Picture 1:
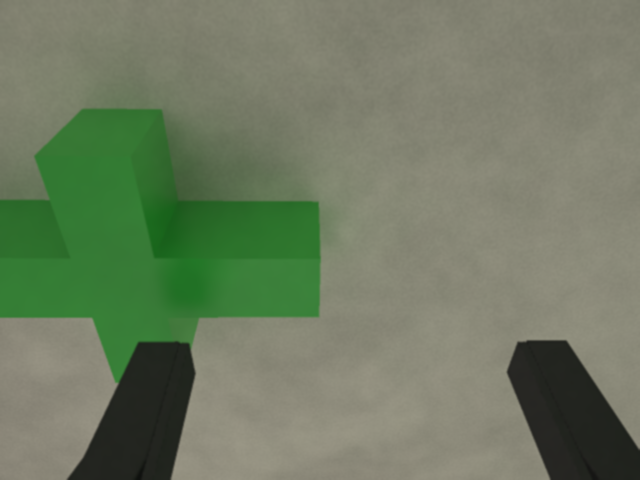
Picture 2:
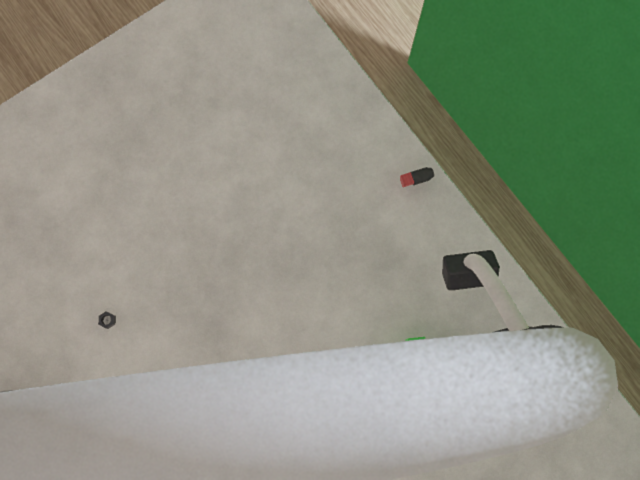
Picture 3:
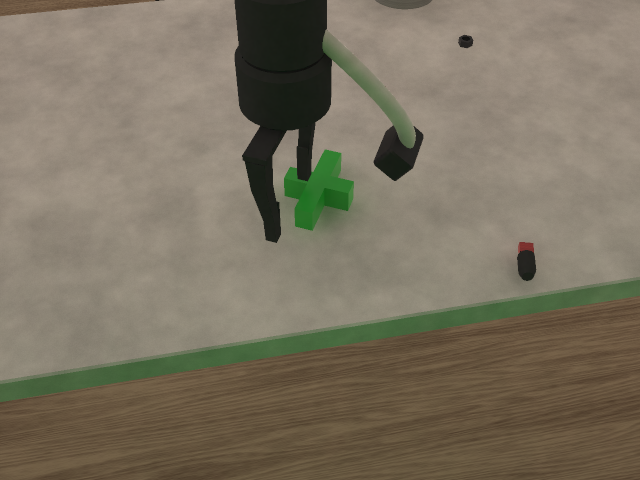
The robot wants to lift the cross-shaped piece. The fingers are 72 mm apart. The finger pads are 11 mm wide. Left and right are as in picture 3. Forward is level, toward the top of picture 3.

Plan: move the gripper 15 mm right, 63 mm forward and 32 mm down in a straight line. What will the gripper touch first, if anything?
The cross-shaped piece
